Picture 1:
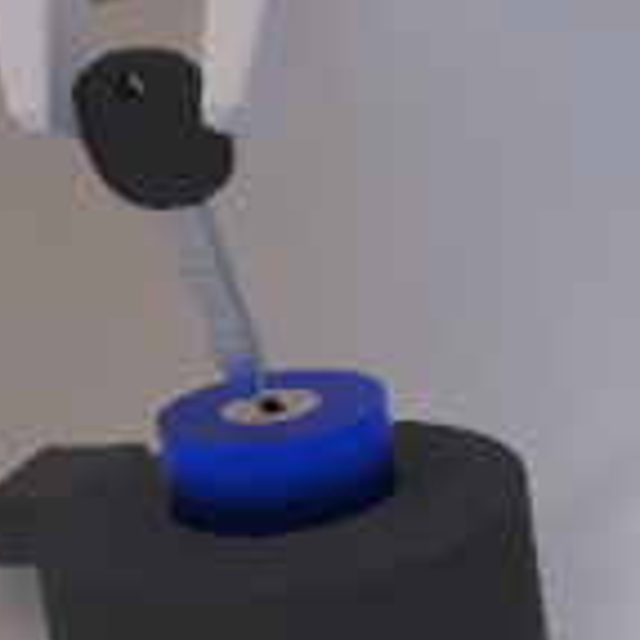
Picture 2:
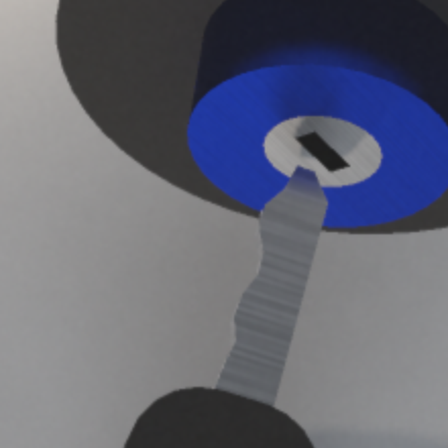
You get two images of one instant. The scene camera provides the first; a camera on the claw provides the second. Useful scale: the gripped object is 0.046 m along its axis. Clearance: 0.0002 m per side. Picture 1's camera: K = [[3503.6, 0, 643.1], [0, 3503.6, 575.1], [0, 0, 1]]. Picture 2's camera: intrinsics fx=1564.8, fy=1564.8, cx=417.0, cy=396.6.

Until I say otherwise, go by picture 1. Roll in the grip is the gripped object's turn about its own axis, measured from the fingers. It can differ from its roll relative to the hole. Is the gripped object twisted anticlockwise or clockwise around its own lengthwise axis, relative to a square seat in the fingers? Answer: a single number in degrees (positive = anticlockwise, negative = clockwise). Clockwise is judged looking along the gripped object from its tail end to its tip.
-14
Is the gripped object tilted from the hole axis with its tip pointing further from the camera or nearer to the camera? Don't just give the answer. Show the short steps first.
If it were straight, the gripped object would be seen about 73° from end-on
It's seen about 69° from end-on
Its tail end leans 73 - 69 = 4° nearer to the camera, so its tip points further from the camera
Answer: Further
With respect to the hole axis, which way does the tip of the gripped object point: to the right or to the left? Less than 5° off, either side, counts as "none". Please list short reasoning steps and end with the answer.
Tip at (250, 395)
30 mm back along its center line: (169, 173)
If it were straight, that would be at (213, 158)
The difference has a component of 45.7 px to the left
At about 8.45 px/mm, that's 45.7 / 8.45 = 5.4 mm
Its tail end leans asin(5.4 / 30) = 10° that way, so its tip points to the right
Answer: Right
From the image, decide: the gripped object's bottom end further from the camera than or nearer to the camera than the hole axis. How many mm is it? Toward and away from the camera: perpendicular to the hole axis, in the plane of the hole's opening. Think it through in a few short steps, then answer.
Picture 1: tip at (250, 395), hole at (271, 406)
Picture 2: tip at (303, 172), hole at (322, 151)
Let g be the gap along the axis, d the offset away from picture 1's camera, and s the offset to the right in picture 1
s ≈ -2.2 mm
In picture 1 it looks 1.7 mm out along the axis: 0.95 g + 0.3 d = 1.7
In picture 2 it looks 2.4 mm out along the axis: 0.81 g - 0.52 d - 0.26 s = 2.4
Solving: g = 1.9 mm, d = -0.5 mm
Answer: 0.5 mm nearer
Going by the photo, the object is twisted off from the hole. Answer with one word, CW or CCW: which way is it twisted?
CCW
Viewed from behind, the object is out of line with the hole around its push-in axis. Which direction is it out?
Counterclockwise
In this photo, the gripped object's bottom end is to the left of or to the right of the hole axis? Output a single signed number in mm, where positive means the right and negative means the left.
-2.2
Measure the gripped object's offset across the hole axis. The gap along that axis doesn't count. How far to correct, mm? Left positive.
-2.2 mm
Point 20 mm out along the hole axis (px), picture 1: (246, 250)
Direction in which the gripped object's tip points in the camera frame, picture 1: [0.27, 0.86, 0.44]
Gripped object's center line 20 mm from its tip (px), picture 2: (256, 344)
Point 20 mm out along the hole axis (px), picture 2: (303, 316)
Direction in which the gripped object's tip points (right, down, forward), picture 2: [0.22, -0.92, 0.33]
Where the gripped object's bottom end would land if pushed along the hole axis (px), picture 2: (305, 157)
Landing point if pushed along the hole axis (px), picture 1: (253, 410)
